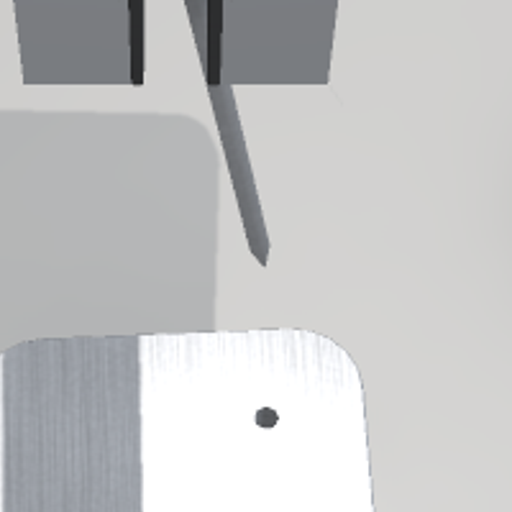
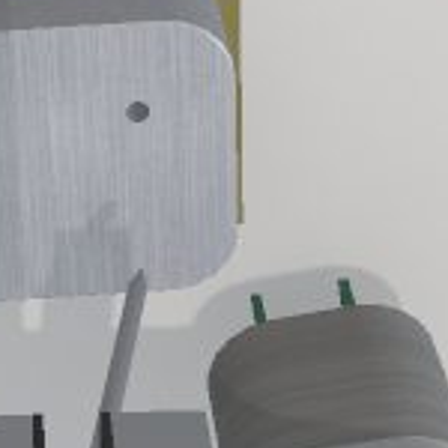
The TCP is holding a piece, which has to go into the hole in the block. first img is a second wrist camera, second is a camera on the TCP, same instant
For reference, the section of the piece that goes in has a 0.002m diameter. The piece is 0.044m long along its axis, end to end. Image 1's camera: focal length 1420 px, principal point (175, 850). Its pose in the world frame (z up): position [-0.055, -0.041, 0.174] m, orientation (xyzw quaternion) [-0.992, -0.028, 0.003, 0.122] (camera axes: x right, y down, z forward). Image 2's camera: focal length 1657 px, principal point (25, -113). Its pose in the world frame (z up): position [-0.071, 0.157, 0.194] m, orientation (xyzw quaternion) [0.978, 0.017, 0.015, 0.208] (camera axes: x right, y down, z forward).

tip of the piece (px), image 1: (264, 265)
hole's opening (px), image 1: (266, 418)
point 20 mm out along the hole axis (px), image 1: (278, 316)
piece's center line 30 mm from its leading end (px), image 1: (204, 26)
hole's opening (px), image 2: (137, 112)
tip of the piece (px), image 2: (141, 269)
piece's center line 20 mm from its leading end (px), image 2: (113, 396)
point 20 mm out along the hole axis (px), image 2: (152, 207)
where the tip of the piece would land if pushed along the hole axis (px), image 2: (121, 119)
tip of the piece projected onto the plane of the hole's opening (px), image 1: (249, 425)
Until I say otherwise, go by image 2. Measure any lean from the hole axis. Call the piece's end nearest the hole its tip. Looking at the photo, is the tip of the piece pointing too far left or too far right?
It's pointing too far right.
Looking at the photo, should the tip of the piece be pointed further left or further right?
It should be pointed further left.
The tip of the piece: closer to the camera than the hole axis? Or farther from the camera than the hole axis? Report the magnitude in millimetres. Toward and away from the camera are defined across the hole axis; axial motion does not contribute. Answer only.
farther, 1 mm
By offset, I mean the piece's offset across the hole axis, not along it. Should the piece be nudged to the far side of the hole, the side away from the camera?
No
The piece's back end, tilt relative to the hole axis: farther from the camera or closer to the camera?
closer
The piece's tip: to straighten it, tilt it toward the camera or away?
Toward, by 2°.
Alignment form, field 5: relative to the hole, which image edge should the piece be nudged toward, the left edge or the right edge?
Right edge
